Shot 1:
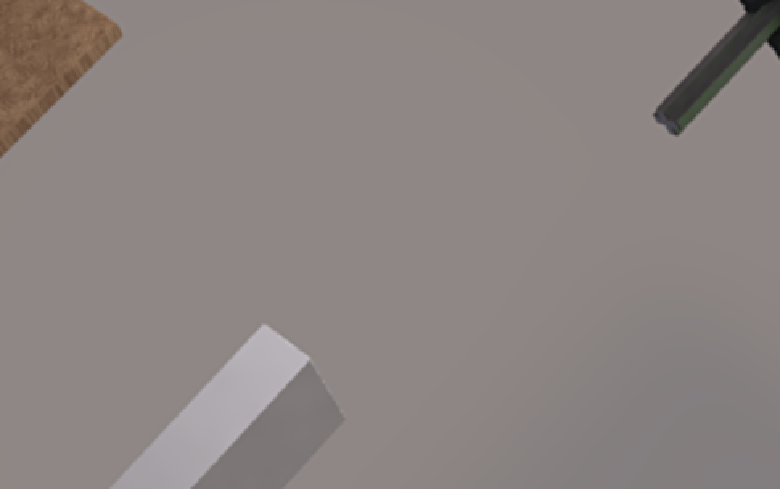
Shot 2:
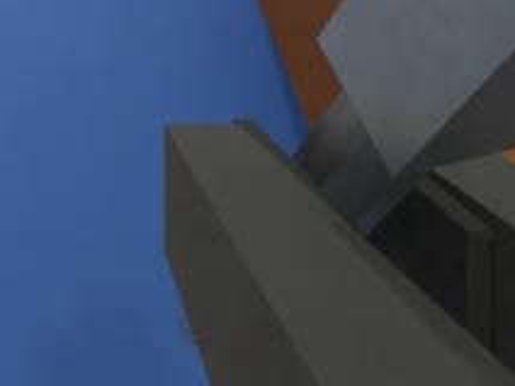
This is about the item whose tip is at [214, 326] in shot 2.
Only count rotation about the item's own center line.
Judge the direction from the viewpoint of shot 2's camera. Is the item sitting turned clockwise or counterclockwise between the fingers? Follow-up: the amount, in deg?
counterclockwise, 12.3 deg
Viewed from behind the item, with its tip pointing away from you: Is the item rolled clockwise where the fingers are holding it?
no
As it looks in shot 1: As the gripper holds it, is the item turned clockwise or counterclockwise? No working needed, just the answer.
clockwise
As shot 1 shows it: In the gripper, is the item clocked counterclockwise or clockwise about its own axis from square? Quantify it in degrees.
clockwise, 12.3 deg
